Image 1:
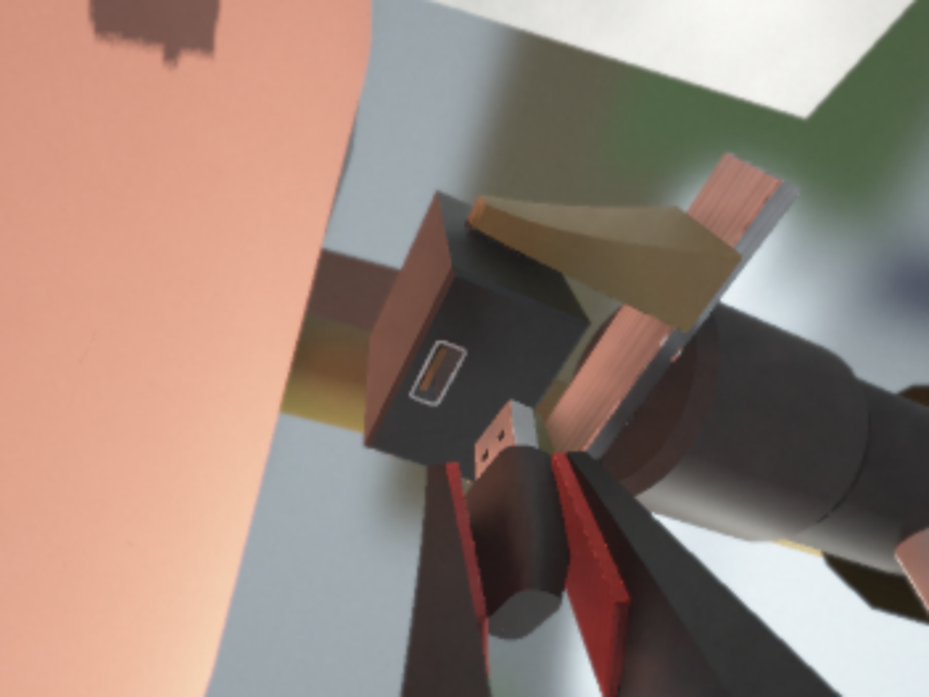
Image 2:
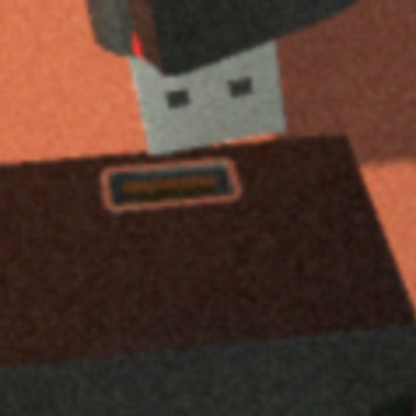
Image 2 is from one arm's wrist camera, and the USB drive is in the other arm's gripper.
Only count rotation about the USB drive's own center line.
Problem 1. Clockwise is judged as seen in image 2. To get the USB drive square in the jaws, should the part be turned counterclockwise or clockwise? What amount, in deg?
Counterclockwise, 29 degrees

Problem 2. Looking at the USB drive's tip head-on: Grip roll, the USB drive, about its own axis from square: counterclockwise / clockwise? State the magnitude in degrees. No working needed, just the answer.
Counterclockwise, 29 degrees

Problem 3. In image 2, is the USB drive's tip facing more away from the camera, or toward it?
Away
